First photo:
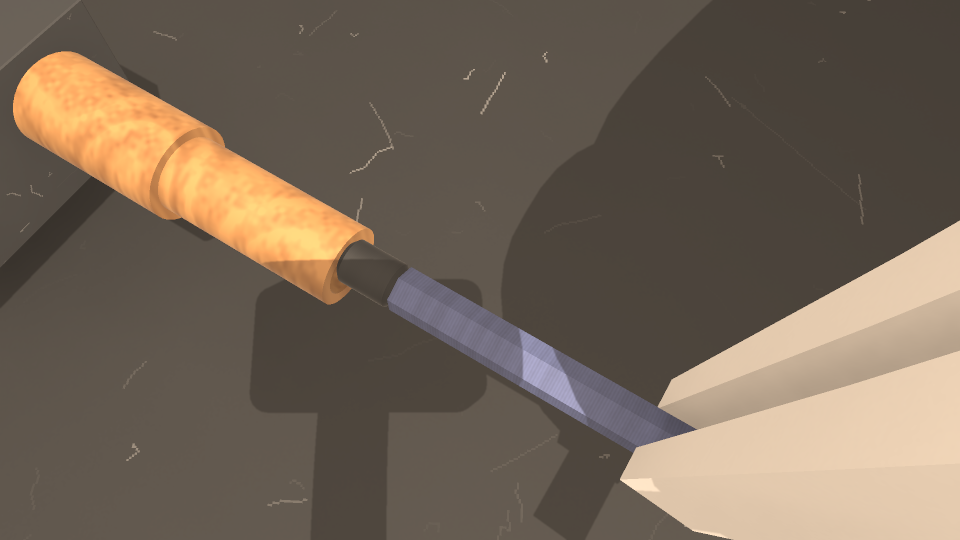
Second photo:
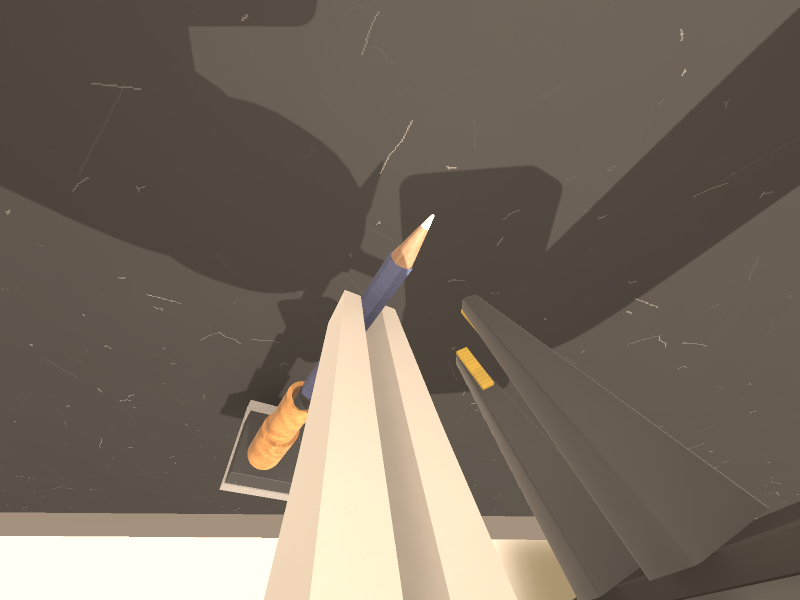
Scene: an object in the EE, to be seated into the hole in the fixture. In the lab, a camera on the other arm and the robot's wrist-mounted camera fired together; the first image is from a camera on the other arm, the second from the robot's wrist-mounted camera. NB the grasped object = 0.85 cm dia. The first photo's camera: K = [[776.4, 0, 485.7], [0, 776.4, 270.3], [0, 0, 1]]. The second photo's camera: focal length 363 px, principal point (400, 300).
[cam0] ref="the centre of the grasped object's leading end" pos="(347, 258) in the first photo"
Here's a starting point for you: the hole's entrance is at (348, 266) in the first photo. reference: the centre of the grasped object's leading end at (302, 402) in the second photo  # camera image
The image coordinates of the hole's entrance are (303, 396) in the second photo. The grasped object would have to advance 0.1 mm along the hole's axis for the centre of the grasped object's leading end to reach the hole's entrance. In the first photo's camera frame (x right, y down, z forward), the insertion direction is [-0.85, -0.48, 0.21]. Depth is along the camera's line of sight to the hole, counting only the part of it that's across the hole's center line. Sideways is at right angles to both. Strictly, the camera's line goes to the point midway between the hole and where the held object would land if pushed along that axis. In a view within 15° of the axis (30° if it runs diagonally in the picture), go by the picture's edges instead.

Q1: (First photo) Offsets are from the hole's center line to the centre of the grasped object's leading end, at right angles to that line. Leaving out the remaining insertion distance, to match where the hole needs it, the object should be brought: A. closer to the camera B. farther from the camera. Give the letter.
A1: B
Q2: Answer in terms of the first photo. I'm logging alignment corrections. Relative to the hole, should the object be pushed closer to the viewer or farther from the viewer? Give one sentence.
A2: It should be pushed farther from the viewer.
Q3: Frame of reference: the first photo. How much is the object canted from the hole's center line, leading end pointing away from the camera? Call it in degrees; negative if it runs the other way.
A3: 0
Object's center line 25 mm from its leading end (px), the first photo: (467, 327)
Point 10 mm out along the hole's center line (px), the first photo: (394, 293)
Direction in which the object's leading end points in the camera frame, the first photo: [-0.85, -0.48, 0.21]
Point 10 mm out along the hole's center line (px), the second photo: (310, 385)
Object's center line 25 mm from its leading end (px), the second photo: (321, 375)
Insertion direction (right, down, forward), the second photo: [-0.48, 0.63, 0.61]
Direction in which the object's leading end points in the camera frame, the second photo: [-0.48, 0.63, 0.61]
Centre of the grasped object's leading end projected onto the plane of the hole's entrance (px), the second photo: (302, 402)
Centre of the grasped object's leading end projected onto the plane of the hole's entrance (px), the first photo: (346, 257)
